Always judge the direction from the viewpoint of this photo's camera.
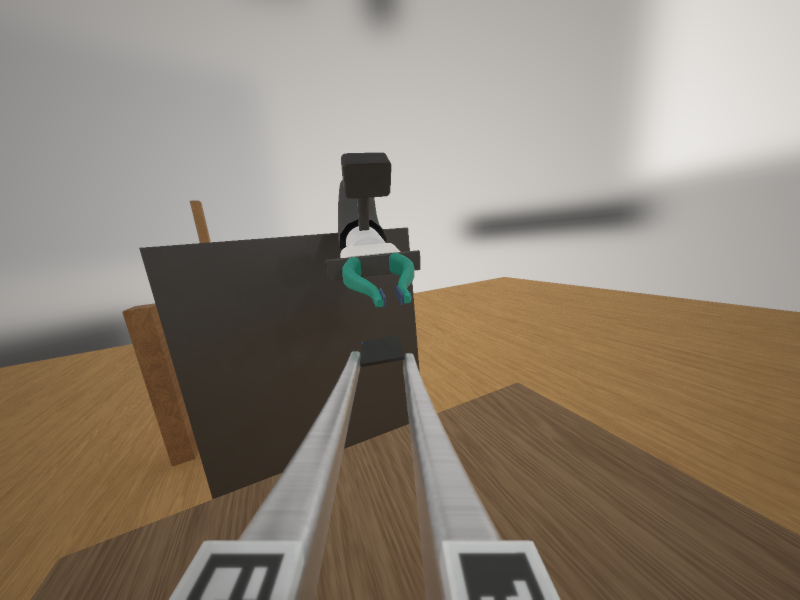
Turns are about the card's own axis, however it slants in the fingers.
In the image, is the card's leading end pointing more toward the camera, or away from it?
away
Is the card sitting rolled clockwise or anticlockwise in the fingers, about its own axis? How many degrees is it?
11.6° anticlockwise
